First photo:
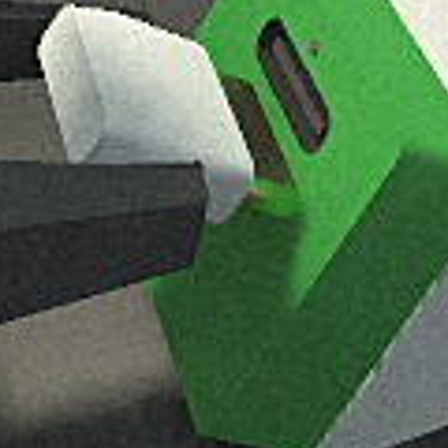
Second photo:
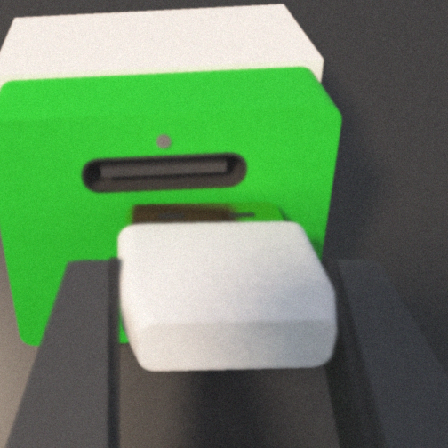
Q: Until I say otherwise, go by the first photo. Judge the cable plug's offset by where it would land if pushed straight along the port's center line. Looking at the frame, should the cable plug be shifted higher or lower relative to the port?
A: Higher

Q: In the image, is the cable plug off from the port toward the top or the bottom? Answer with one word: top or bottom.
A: bottom

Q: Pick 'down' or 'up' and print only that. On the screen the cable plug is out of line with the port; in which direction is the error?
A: down

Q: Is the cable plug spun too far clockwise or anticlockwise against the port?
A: clockwise

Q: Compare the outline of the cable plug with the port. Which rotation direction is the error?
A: Clockwise

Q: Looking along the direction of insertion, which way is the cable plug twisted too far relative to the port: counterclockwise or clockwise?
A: clockwise

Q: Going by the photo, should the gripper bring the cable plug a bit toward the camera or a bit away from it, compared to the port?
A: A bit away from the camera, 1.7 mm.

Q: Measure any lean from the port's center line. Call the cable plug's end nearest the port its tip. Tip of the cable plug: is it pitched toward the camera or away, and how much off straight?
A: Away, 3°
